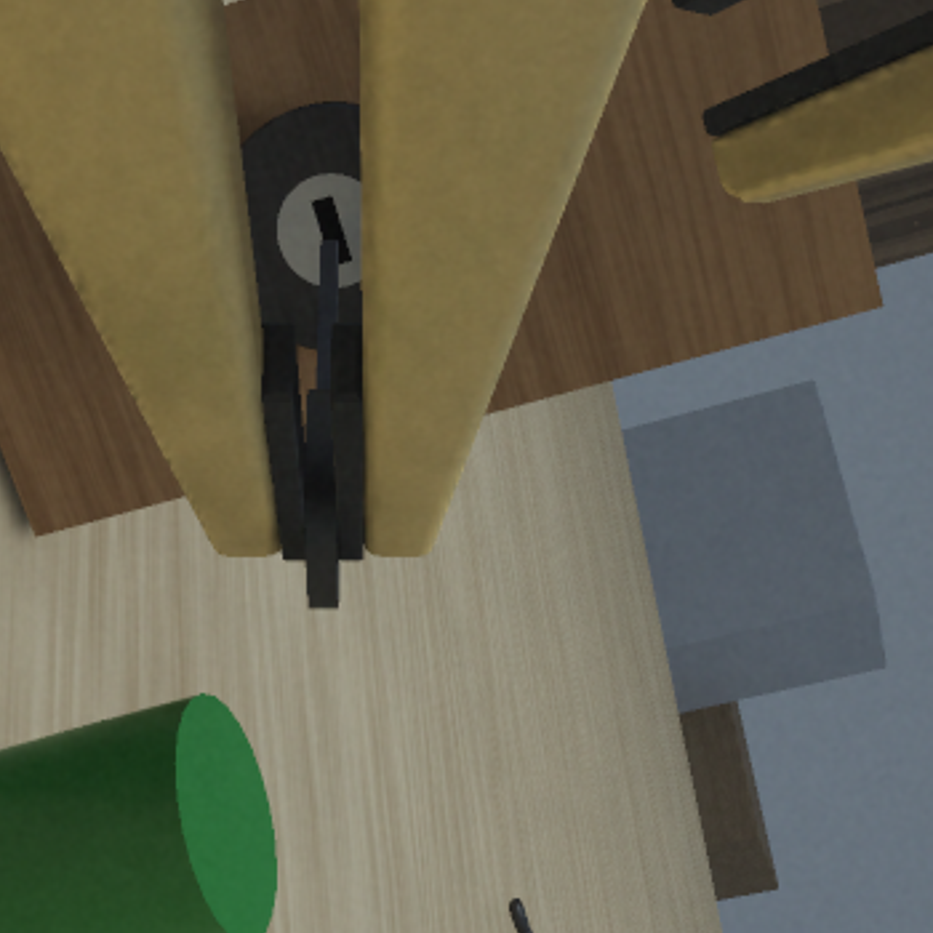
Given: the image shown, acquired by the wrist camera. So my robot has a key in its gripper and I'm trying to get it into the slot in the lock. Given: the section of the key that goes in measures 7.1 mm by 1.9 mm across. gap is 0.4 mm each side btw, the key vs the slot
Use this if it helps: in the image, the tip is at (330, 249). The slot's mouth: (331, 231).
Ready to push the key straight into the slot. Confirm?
No. Tilt the key's tail end 8° left and 29° up in the image, pivoting on its tip. Roll it 20° counterclockwise, as seen from its tail end. Move the key 1 mm left and 1 mm up in the image. Then push it straight in.
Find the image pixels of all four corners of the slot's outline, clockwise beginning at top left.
(311, 201), (332, 195), (352, 260), (331, 267)
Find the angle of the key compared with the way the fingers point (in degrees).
71°
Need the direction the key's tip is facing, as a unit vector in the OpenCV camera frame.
[0.00, -0.76, 0.65]
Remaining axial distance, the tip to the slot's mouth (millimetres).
Can't tell exactly when looking along the axis: roughly 0 to 14 mm. A look from the side would settle it.
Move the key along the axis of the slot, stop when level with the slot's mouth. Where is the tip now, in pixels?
(342, 240)
